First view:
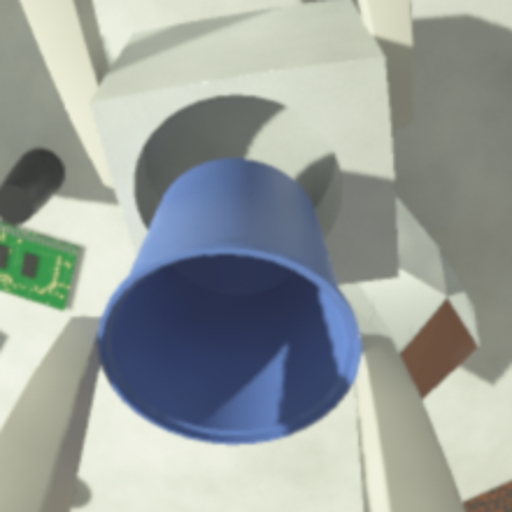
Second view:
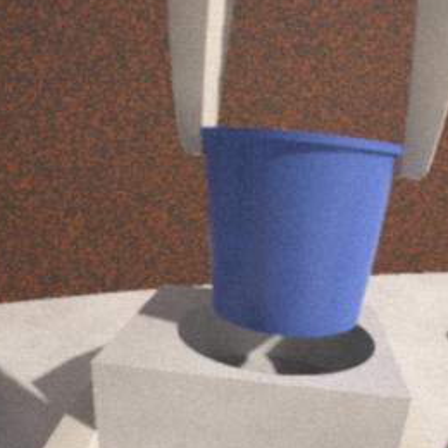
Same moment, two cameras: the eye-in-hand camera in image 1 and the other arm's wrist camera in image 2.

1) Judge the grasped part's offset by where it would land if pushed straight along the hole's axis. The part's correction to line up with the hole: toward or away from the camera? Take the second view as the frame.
Toward

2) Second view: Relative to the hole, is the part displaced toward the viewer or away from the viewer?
Away from the viewer
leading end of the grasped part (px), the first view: [236, 231]
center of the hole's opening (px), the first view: [237, 193]
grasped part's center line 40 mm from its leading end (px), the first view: [229, 337]
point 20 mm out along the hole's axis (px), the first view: [234, 237]
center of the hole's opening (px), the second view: [276, 330]
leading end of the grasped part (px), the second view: [285, 308]
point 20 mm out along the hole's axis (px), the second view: [284, 255]
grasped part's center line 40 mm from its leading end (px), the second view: [300, 159]
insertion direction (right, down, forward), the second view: [-0.07, 0.92, 0.39]
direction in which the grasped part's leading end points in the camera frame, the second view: [-0.07, 0.91, 0.40]
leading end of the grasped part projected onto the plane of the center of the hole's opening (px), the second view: [284, 320]
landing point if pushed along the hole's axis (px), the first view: [236, 223]

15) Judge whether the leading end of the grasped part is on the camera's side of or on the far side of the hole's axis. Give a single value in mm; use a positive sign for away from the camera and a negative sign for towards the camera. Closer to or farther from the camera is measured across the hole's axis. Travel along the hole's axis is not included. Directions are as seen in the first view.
8.8

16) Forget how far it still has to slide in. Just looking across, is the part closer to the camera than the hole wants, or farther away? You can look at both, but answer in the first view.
farther away
